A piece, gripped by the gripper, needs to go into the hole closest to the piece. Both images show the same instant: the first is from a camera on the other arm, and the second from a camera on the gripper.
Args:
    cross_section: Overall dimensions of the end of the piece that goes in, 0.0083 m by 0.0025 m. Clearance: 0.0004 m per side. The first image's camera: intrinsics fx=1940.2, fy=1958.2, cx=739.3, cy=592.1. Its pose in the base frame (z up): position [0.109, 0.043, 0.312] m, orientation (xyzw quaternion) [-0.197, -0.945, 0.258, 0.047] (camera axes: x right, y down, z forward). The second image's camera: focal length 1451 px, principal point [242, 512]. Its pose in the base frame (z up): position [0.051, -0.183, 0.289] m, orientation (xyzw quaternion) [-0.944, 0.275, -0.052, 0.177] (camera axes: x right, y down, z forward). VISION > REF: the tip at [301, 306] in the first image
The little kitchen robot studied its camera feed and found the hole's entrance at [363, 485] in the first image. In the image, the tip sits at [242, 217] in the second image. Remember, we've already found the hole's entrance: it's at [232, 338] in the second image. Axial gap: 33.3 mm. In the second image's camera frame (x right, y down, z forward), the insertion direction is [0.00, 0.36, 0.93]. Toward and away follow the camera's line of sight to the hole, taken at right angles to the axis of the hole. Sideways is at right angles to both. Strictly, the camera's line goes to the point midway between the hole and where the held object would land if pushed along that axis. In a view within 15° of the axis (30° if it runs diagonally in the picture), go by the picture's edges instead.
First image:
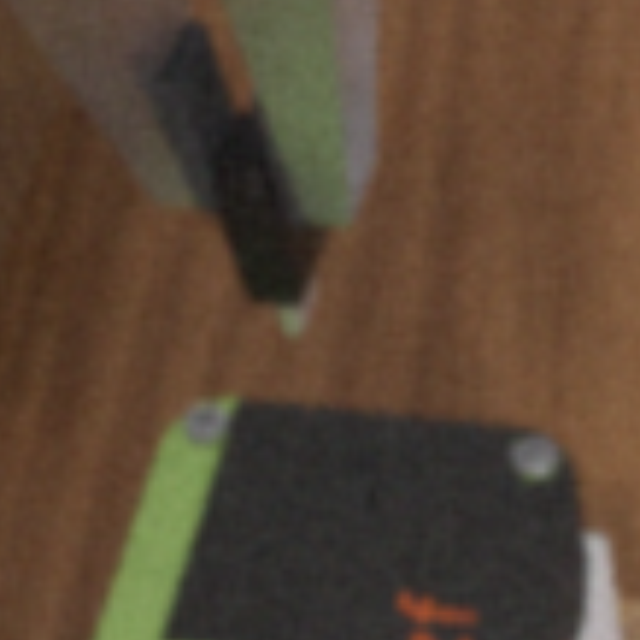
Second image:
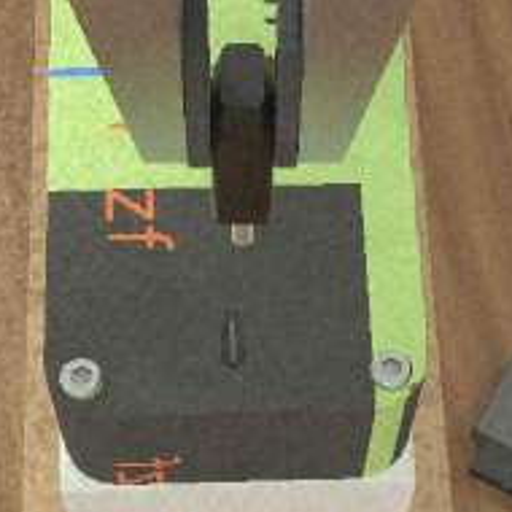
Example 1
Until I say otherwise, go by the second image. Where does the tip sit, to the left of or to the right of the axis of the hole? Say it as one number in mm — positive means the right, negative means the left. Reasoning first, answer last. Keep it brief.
Tip at [242, 217], hole at [232, 338]
Gap along the axis ≈ 33.3 mm
Pushed straight in, it lands at [242, 348]
Its miss has a component of 9.9 px to the right
Scale that way ≈ 7.12 px/mm
Offset = 9.9 / 7.12 = 1.4 mm
So: 1.4
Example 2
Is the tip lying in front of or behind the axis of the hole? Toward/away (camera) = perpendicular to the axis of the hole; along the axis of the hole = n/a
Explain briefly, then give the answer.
The second image: tip at [242, 217], hole at [232, 338]
The first image: tip at [301, 306], hole at [363, 485]
Let g be the gap along the axis, d the offset away from the second image's camera, and s the offset to the right in the second image
s ≈ 1.4 mm
In the second image it looks 14.3 mm out along the axis: 0.47 g + 0.88 d - 0.01 s = 14.3
In the first image it looks 20.9 mm out along the axis: 0.58 g - 0.71 d + 0.4 s = 20.9
Solving: g = 33.2 mm, d = -1.5 mm
So: In front
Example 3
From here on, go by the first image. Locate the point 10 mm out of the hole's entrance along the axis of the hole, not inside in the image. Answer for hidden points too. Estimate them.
[349, 439]
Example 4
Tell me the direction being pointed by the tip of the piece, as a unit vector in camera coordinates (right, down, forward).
[0.01, 0.51, 0.86]
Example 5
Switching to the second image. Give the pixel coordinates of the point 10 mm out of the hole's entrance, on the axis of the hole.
[232, 303]
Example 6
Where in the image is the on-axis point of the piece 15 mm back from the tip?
[242, 141]
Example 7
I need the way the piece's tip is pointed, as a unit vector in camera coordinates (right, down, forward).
[0.00, 0.36, 0.93]
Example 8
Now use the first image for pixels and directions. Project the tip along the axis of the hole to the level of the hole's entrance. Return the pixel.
[356, 474]
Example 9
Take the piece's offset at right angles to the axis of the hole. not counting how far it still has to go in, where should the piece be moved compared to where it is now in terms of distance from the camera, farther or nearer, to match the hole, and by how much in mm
nearer, 2.0 mm
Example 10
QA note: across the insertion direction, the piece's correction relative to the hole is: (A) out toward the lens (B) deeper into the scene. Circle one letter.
A
